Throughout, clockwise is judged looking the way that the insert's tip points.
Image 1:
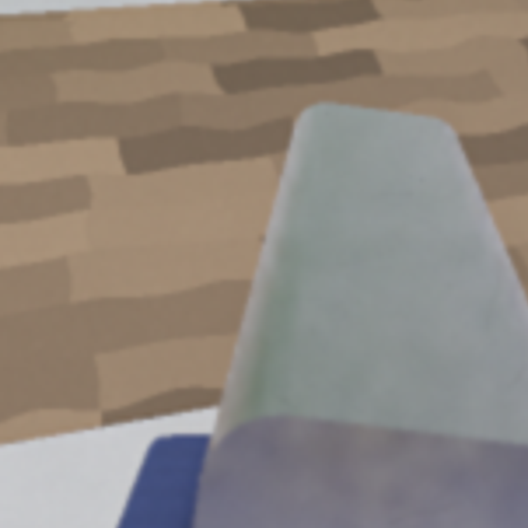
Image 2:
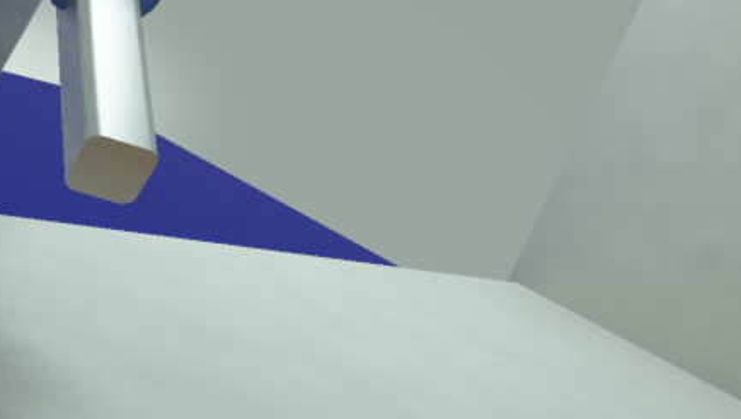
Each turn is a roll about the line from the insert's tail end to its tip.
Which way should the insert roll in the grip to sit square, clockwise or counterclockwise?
counterclockwise

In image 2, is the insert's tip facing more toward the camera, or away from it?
toward

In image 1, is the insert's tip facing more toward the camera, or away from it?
away
